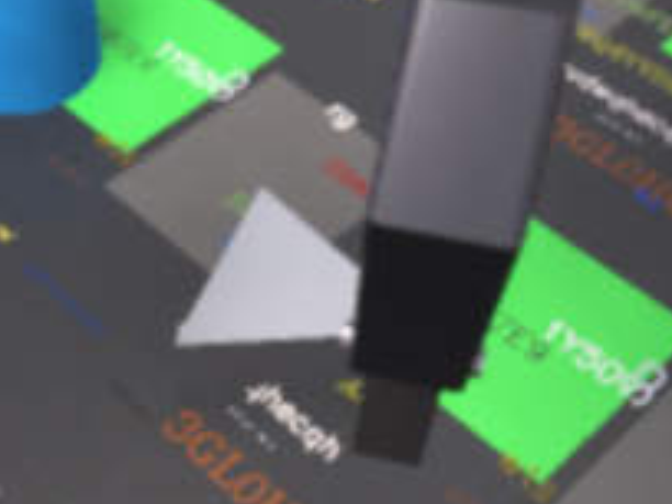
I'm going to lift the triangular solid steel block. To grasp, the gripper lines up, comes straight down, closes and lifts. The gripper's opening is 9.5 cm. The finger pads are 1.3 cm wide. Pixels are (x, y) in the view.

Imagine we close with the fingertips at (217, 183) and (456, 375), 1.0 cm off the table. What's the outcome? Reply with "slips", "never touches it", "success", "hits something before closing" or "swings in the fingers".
success
